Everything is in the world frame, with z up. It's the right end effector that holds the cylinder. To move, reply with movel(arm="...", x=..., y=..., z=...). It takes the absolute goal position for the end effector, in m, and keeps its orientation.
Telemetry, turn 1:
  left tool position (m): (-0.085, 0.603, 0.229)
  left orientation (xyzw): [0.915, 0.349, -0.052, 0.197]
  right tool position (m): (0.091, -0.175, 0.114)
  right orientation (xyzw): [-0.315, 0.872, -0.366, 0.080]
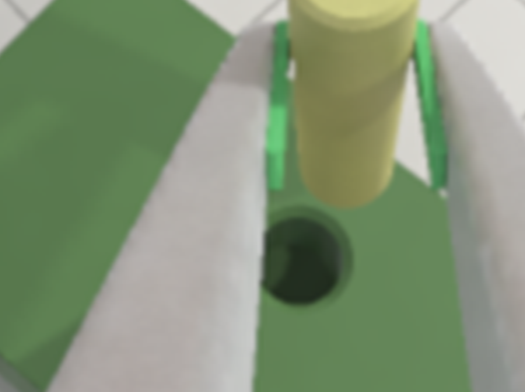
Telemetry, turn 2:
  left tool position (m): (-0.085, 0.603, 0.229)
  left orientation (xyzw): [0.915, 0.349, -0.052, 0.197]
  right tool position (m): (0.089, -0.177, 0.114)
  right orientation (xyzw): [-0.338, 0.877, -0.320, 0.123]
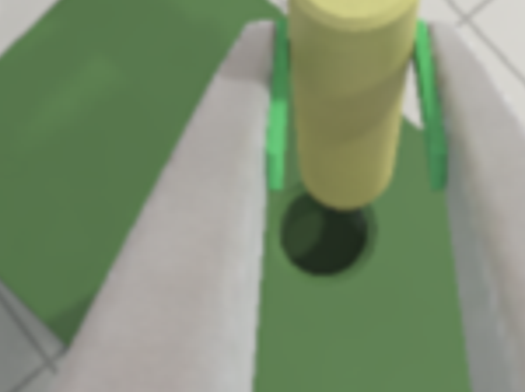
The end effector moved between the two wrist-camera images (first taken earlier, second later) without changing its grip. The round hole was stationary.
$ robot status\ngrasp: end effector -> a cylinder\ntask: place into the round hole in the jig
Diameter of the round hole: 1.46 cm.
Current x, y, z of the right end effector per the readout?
(0.089, -0.177, 0.114)
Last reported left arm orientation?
[0.915, 0.349, -0.052, 0.197]
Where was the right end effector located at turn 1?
(0.091, -0.175, 0.114)
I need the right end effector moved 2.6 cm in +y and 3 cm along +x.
movel(arm="right", x=0.119, y=-0.151, z=0.114)
